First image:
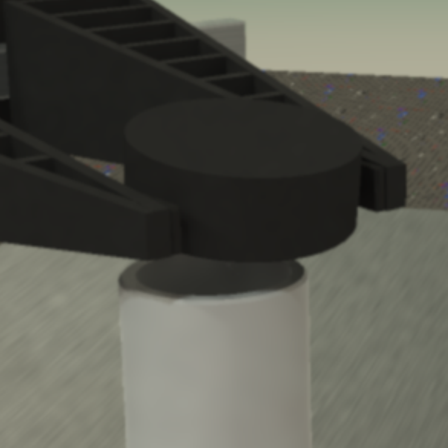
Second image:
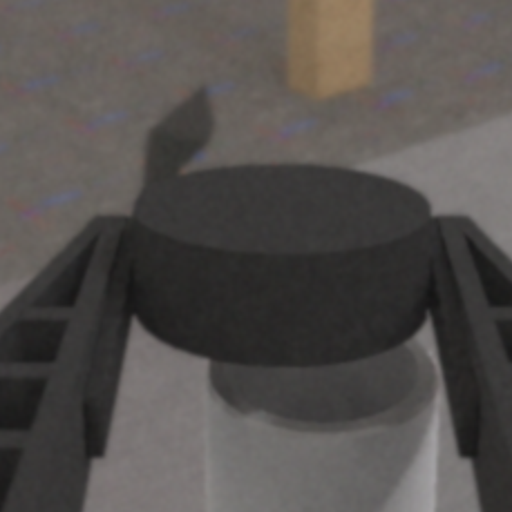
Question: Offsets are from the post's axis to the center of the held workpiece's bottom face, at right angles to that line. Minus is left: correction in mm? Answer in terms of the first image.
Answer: -3.8 mm
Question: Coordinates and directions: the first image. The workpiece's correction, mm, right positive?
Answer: -3.8 mm
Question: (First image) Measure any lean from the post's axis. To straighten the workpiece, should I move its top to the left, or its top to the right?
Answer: Top to the left
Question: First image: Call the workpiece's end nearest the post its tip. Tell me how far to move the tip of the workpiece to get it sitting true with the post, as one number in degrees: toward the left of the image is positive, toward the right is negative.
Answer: -4°
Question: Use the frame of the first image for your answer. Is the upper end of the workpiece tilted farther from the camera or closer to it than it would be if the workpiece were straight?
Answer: closer
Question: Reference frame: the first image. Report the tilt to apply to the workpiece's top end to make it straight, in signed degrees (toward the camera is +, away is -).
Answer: -7°
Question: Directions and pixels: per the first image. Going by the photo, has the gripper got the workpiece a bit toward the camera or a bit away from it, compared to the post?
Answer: A bit away from the camera, 2.0 mm.
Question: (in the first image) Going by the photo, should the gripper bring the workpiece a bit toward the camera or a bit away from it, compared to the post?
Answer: A bit toward the camera, 2.0 mm.
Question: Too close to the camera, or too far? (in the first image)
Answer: Too far.
